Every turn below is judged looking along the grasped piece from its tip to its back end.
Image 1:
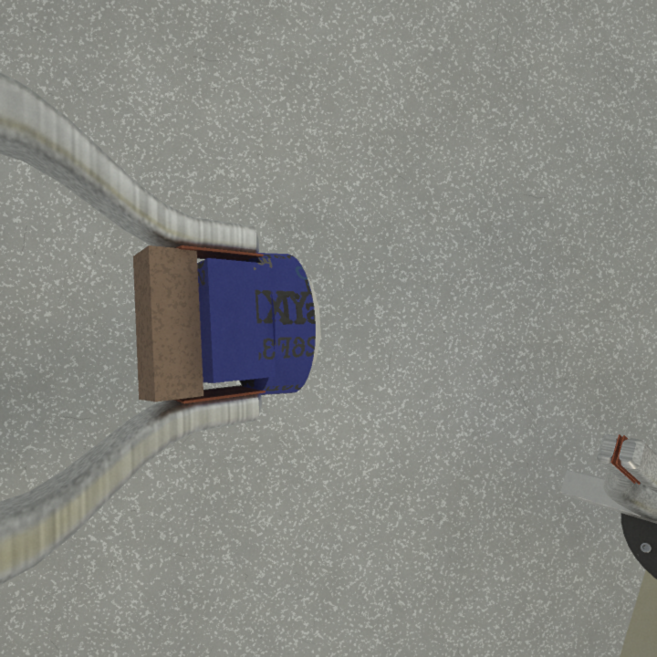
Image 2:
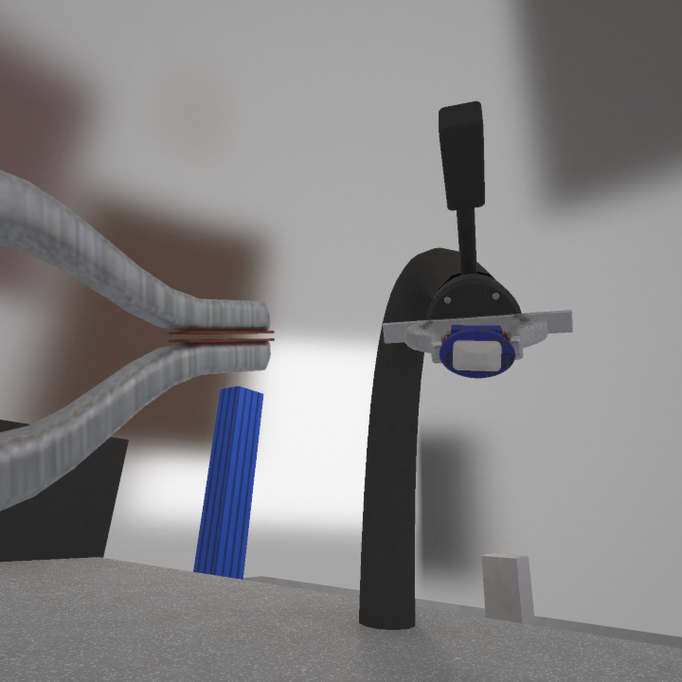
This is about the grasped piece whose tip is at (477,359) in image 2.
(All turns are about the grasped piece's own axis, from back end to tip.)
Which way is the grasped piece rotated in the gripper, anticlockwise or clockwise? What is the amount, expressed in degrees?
5° clockwise

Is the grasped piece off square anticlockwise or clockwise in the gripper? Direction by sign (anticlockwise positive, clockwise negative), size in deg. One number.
-5
